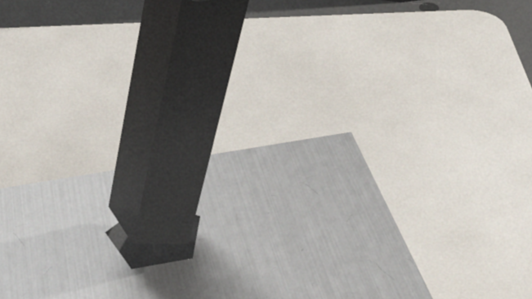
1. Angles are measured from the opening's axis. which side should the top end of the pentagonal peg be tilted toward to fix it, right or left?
left

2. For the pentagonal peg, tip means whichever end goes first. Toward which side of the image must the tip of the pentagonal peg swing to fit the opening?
Right

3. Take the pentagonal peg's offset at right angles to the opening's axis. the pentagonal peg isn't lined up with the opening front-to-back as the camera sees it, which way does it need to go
back, away from the camera
